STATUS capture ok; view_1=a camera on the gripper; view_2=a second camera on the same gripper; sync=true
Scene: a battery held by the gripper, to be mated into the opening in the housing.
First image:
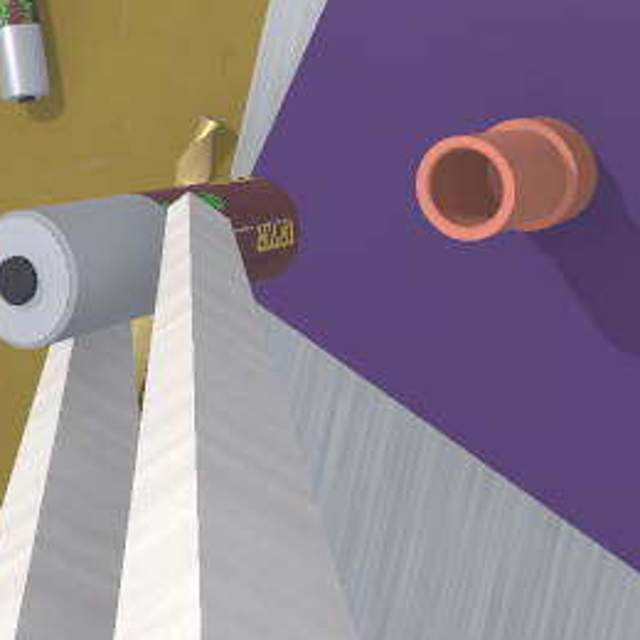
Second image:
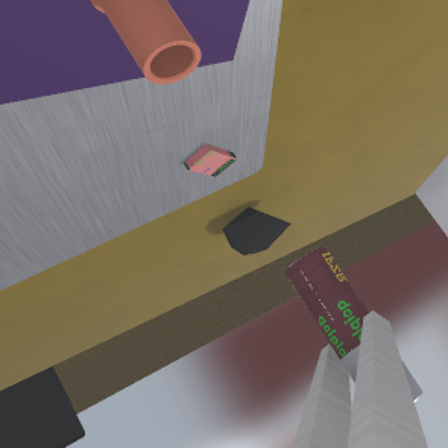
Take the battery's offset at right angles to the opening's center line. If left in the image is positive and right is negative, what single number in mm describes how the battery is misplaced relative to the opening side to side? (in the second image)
-0.8 mm
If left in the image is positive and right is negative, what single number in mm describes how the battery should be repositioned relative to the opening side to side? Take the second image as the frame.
+0.8 mm
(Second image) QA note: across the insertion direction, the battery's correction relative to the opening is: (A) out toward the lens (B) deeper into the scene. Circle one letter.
A
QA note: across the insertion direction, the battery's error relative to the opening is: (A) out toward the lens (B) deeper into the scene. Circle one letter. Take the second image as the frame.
B
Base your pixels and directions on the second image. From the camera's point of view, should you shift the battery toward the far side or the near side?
The near side
